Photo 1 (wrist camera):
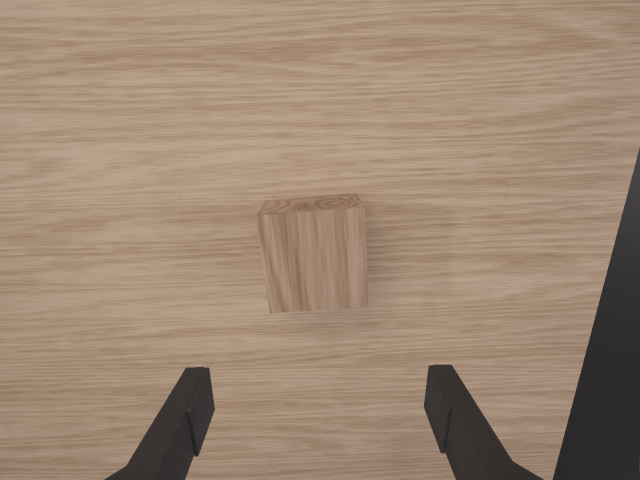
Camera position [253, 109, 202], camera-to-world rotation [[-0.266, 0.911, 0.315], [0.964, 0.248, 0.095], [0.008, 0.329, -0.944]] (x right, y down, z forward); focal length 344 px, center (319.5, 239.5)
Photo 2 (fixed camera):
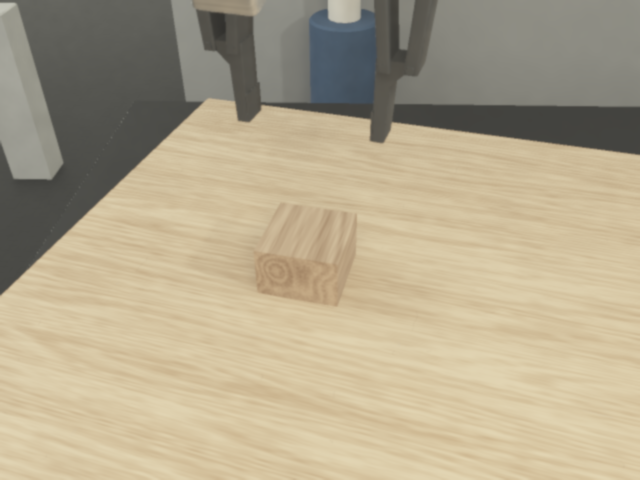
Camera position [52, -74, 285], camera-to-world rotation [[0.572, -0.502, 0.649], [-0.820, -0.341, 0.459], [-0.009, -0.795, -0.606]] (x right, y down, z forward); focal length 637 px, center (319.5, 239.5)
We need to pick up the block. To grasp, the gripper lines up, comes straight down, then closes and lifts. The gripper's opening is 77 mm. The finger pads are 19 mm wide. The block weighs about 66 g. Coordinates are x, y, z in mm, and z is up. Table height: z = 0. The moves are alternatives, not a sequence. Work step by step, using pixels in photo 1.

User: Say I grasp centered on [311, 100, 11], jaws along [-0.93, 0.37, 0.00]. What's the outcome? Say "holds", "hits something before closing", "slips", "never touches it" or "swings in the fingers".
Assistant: Open fingertips: [238, 266] and [315, 163]
Their height above the table: 11 mm
Way in: clear.
The fingers overlap it by 25 mm from their tips.
They meet a corner or a slope.
That's too steep for friction to hold.
Answer: slips

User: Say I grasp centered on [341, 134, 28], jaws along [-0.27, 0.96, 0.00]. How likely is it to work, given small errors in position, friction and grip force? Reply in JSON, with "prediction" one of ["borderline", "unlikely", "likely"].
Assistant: Open fingertips: [250, 291] and [386, 289]
Their height above the table: 28 mm
Way in: clear.
The fingers overlap it by 8 mm from their tips.
Width at the pads: 55 mm
Once gripped, the pads press on it head-on.
Weight: about 66 g
Center of mass: [314, 251], 22 mm horizontally from the middle of where it's gripped
The pads can hold that.
Answer: {"prediction": "likely"}
